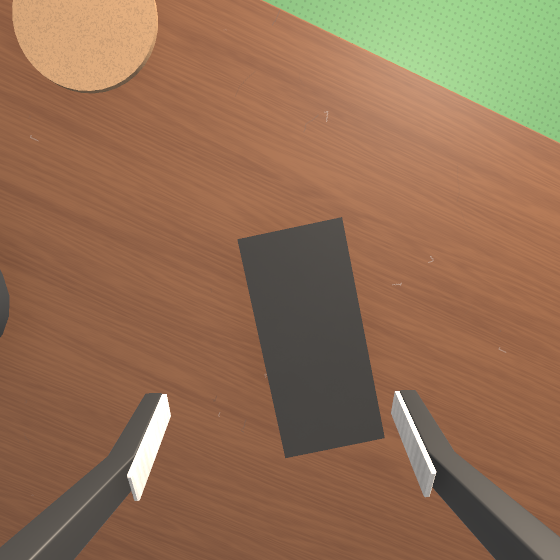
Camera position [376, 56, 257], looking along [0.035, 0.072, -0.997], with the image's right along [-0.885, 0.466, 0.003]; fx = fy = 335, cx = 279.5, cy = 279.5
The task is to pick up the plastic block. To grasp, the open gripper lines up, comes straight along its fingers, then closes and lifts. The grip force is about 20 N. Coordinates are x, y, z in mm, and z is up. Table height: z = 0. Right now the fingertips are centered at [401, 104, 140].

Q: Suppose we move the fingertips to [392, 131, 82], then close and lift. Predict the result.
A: The fingers miss it, and close on air.

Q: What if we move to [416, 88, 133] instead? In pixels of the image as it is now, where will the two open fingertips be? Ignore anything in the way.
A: [117, 378] and [330, 376]

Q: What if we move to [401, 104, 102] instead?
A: [194, 369] and [366, 367]
